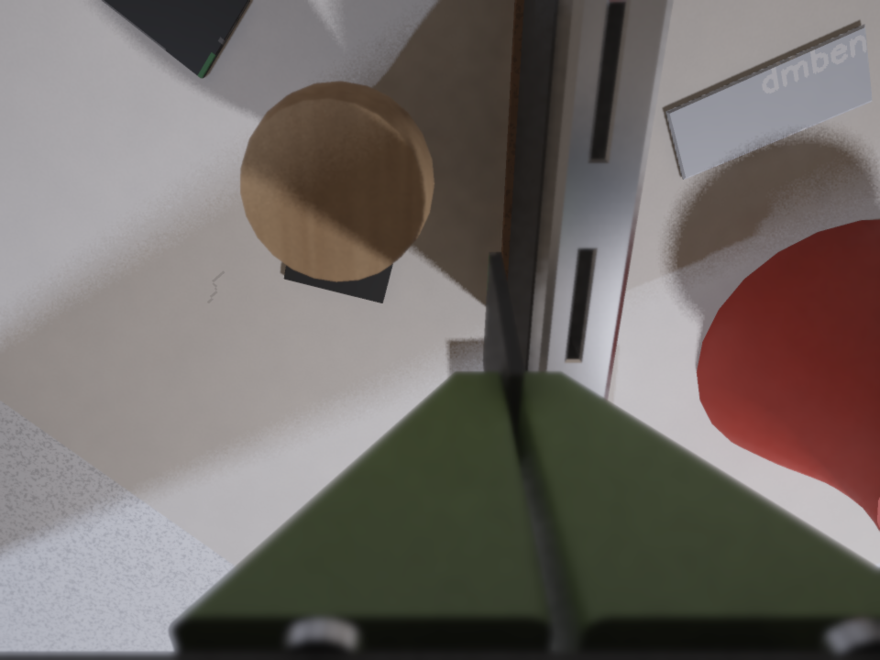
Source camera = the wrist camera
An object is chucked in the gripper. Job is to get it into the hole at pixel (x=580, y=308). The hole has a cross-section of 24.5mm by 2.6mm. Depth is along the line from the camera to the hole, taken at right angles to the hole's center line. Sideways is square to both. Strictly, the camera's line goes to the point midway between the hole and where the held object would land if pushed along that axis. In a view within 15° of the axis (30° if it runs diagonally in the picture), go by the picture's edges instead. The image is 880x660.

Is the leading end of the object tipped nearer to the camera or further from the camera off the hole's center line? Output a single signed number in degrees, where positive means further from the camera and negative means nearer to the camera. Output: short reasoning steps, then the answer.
If it were straight, the object would be seen about 26° from end-on
It's seen about 35° from end-on
Its tail end leans 35 - 26 = 9° further from the camera, so its leading end points nearer to the camera
Final answer: -9
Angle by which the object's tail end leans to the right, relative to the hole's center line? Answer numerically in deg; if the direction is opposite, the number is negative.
-3
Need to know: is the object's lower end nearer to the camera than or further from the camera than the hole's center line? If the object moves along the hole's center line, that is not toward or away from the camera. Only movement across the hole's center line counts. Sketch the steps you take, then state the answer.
Leading end at x=491, y=309, hole at x=580, y=308
Gap along the axis ≈ 10.0 mm
Pushed straight in, it lands at x=487, y=287
Its miss has a component of 49.8 px nearer to the camera
Scale that way ≈ 4.47 px/mm
Offset = 49.8 / 4.47 = 11.1 mm
Final answer: Nearer
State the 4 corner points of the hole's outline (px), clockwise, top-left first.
x=580, y=250, x=594, y=250, x=579, y=360, x=567, y=360
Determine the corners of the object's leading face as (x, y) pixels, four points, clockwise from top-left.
x=488, y=251, x=501, y=251, x=493, y=360, x=482, y=360
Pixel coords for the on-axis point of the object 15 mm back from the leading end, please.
x=498, y=361
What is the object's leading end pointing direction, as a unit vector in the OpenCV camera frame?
[-0.01, -0.59, 0.80]
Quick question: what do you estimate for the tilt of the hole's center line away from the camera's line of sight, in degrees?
29°
